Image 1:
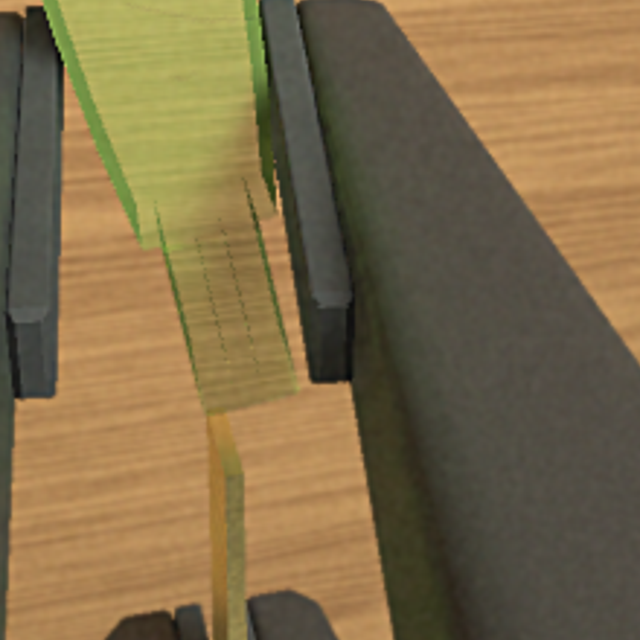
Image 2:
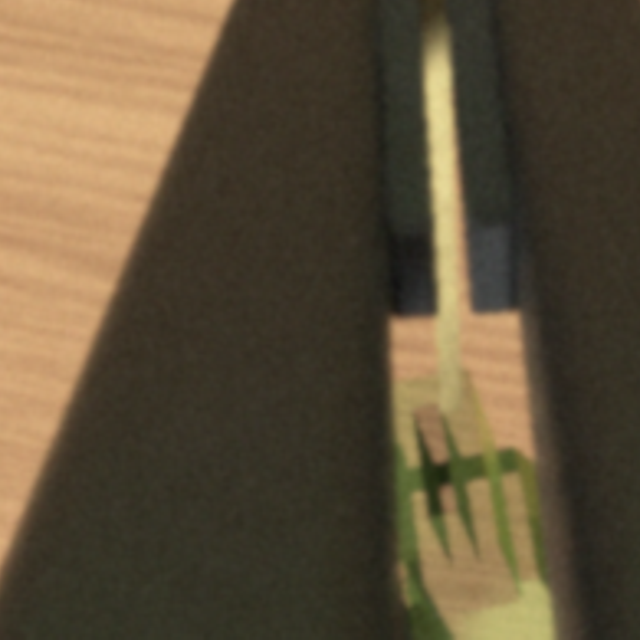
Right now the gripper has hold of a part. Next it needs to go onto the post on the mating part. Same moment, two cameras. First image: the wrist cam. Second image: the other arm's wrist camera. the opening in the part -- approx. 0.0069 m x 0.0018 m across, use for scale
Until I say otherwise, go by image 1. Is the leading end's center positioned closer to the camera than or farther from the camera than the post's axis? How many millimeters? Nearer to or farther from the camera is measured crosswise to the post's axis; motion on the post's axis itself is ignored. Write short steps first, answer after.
Image 1: leading end at [243, 370], post at [224, 440]
Image 2: leading end at [433, 459], post at [448, 368]
Let g be the gap along the axis, d the offset away from image 1's camera, and s the offset to the right in image 1
s ≈ 1.3 mm
In image 1 it looks 4.3 mm out along the axis: 0.72 g + 0.69 d - 0.01 s = 4.3
In image 2 it looks 5.3 mm out along the axis: 0.68 g - 0.72 d + 0.15 s = 5.3
Solving: g = 6.7 mm, d = -0.8 mm
Answer: closer, 0.8 mm
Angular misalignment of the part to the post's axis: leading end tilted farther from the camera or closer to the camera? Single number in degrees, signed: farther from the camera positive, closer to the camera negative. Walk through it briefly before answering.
If it were straight, the part would be seen about 49° from end-on
It's seen about 66° from end-on
Its tail end leans 66 - 49 = 17° farther from the camera, so its leading end points closer to the camera
Answer: -17
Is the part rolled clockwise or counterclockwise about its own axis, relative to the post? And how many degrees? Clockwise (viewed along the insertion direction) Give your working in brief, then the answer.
Across its leading end, its midline runs from [198, 381] to [289, 358]
Matched to the post, that would run from [198, 383] to [288, 357]
So it's rolled about 4° clockwise
Answer: clockwise, 4°
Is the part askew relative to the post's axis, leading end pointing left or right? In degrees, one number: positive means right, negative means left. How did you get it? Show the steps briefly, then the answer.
Leading end at [243, 370]
20 mm back along its center line: [171, 77]
If it were straight, that would be at [239, 107]
The difference has a component of 69.3 px left
At about 16.6 px/mm, that's 69.3 / 16.6 = 4.2 mm
Its tail end leans asin(4.2 / 20) = 12° that way, so its leading end points right
Answer: +12
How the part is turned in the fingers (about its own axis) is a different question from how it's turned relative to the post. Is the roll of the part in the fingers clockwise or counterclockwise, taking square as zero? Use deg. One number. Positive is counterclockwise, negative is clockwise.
+2
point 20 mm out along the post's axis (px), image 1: [219, 194]
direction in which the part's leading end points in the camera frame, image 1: [0.23, 0.95, 0.20]
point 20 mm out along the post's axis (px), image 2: [457, 585]
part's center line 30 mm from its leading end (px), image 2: [504, 615]
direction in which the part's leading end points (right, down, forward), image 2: [-0.19, -0.63, -0.75]
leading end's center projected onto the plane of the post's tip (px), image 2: [429, 382]
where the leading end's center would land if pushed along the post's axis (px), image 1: [244, 448]
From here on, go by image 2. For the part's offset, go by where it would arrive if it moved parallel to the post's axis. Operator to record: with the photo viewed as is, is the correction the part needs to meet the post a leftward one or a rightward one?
Rightward
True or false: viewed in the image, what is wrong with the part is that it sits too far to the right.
False
